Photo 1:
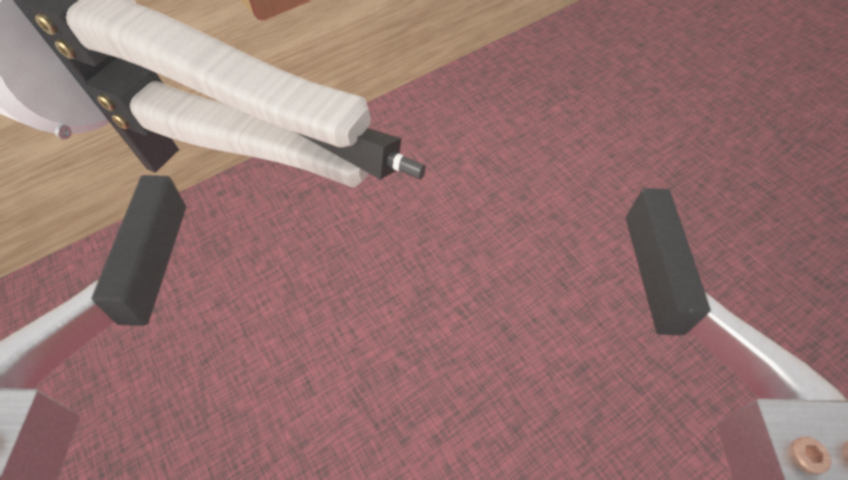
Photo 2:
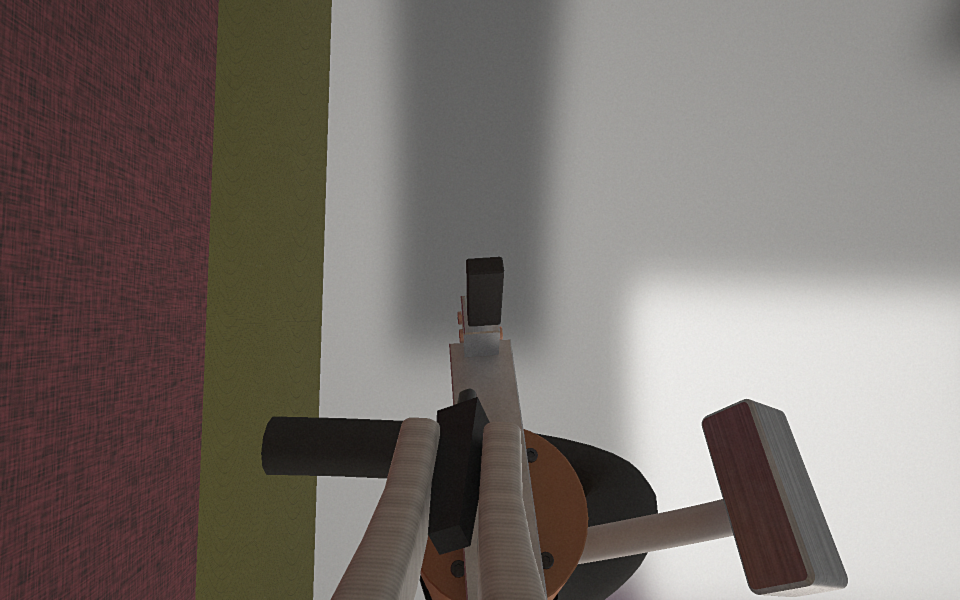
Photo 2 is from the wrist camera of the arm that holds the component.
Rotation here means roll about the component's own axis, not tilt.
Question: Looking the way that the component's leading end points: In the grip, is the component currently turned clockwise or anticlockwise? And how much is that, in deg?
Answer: 24 degrees anticlockwise

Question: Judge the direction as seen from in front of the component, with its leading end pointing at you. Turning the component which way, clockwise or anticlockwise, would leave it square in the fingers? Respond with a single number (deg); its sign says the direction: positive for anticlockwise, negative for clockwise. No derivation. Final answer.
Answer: +24
